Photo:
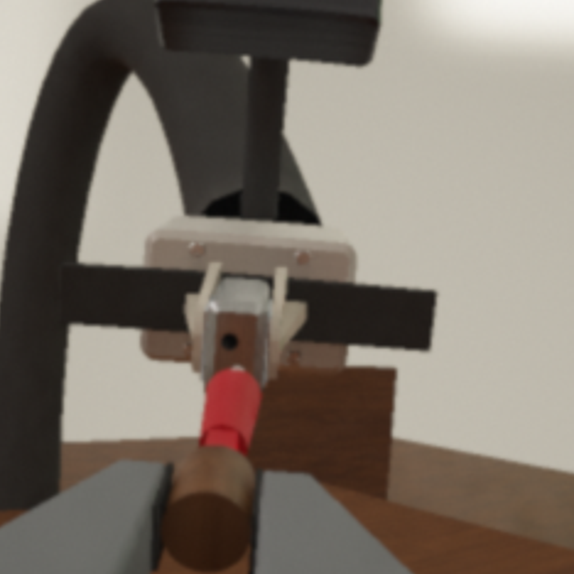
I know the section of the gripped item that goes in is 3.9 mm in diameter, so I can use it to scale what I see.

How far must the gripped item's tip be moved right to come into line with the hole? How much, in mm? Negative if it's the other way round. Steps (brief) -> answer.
Tip at [237, 375], hole at [229, 341]
Gap along the axis ≈ 29.9 mm
Pushed straight in, it lands at [244, 343]
Its miss has a component of 14.3 px right
Scale that way ≈ 3.99 px/mm
Offset = 14.3 / 3.99 = 3.6 mm
Answer: -3.6

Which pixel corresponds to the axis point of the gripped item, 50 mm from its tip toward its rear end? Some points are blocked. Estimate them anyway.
[220, 458]

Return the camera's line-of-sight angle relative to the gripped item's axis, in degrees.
16°

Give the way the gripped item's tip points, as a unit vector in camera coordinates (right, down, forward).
[-0.03, -0.29, 0.96]

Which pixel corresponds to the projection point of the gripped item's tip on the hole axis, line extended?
[220, 373]

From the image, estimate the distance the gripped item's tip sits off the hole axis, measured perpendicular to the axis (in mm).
3.6 mm

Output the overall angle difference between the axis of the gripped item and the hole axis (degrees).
0°
